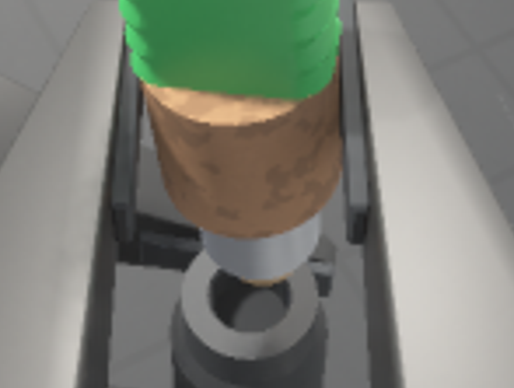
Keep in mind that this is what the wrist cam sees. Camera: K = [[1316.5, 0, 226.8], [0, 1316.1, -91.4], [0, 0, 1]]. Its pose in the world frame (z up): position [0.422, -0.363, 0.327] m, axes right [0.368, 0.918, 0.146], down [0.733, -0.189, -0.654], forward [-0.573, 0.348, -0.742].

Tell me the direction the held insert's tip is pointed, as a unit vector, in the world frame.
[0.15, 0.19, -0.97]

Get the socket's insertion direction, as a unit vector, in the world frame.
[0.12, 0.11, -0.99]

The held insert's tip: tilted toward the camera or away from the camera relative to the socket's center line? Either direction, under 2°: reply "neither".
neither

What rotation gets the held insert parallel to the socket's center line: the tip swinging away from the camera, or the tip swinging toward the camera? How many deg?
Toward, 0.2°

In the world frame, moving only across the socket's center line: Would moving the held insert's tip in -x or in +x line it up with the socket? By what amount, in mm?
+x, 0.4 mm

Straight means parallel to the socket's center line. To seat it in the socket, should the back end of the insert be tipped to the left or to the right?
right

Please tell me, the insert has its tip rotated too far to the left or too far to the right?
Too far to the right.

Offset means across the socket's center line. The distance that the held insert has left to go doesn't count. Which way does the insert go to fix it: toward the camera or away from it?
Toward the camera, 1.1 mm.

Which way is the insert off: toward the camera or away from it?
Away from the camera, 1.1 mm.

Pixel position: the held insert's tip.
(264, 252)

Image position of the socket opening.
(249, 294)

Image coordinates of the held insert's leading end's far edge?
(264, 221)

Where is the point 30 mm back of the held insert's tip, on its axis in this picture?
(240, 79)

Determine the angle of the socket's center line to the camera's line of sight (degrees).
29.0°

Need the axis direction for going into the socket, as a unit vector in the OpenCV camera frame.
[0.00, 0.71, 0.70]

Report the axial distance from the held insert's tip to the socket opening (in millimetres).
6.9 mm

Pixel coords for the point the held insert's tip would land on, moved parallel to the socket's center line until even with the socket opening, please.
(263, 286)

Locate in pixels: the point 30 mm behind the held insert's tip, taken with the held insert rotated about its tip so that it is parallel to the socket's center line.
(269, 78)

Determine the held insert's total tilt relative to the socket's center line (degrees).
5.0°
